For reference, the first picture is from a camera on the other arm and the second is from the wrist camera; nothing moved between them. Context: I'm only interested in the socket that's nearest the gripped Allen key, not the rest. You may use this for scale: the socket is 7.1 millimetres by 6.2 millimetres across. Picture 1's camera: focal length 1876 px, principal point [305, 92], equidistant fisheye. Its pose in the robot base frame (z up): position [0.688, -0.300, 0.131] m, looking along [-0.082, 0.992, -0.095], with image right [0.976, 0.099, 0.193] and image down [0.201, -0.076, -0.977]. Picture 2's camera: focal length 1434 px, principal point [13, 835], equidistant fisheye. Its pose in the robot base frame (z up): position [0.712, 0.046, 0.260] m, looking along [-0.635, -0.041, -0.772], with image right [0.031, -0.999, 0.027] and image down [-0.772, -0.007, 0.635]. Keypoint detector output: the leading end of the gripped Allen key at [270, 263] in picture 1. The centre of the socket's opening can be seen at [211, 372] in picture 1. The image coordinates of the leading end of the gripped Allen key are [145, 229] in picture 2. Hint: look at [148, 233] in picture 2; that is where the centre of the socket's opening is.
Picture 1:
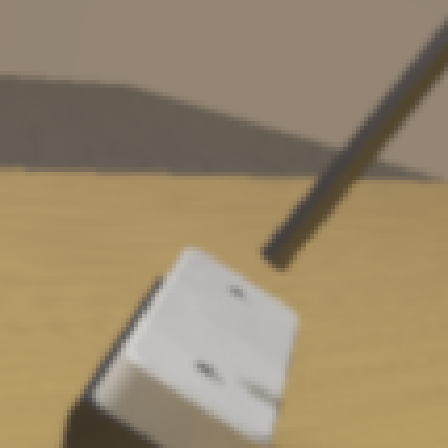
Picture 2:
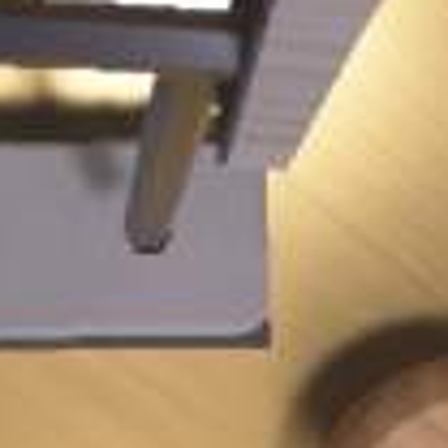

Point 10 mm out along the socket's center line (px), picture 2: [156, 225]
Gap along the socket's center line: 22 mm
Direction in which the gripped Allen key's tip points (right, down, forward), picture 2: [0.03, -0.21, 0.98]
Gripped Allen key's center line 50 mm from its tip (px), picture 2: [174, 128]
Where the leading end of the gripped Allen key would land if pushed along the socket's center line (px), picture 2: [130, 245]
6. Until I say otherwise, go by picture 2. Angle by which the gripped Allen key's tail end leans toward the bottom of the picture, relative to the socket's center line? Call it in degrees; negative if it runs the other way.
-5
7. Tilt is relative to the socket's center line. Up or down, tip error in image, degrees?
Down 5°
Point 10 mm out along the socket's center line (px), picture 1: [241, 326]
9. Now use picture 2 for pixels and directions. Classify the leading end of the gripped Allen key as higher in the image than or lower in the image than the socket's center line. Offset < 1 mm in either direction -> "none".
Lower
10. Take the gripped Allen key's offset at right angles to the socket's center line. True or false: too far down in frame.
True
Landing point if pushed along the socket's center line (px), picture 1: [204, 363]
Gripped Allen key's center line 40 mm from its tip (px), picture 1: [414, 85]
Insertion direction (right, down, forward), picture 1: [-0.55, 0.83, 0.10]
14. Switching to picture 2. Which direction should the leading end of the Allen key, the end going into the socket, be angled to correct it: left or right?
left
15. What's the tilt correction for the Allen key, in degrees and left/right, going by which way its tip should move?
3° left
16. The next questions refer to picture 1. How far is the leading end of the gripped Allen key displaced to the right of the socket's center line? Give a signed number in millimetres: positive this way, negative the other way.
-2
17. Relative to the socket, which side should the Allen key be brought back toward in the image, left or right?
Right
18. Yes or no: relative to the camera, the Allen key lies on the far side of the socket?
Yes
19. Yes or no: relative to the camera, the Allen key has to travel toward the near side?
Yes
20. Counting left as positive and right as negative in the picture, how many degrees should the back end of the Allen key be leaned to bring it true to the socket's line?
5°
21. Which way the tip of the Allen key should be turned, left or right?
It should be turned to the right.
